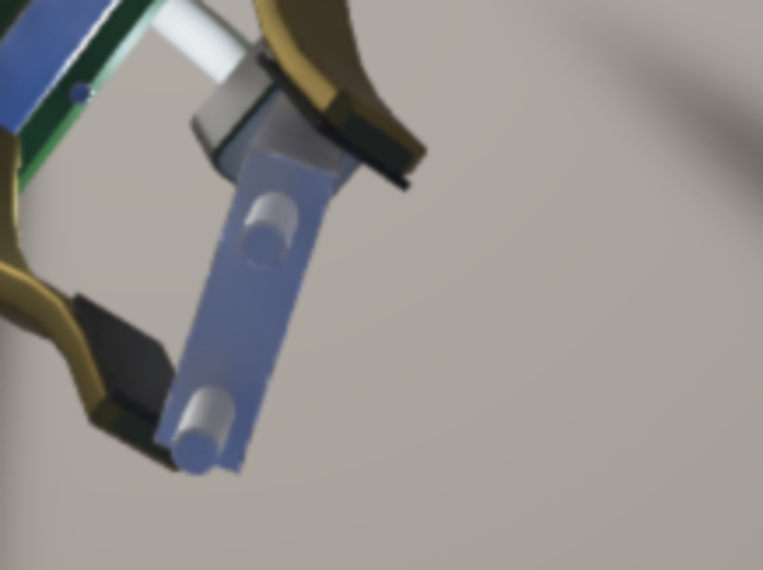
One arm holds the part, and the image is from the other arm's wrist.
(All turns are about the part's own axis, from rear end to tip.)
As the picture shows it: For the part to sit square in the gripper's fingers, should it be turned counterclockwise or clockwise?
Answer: Clockwise
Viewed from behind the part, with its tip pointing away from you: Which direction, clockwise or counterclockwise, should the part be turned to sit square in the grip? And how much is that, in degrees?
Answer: Counterclockwise, 19 deg
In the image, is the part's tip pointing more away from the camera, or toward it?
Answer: Toward
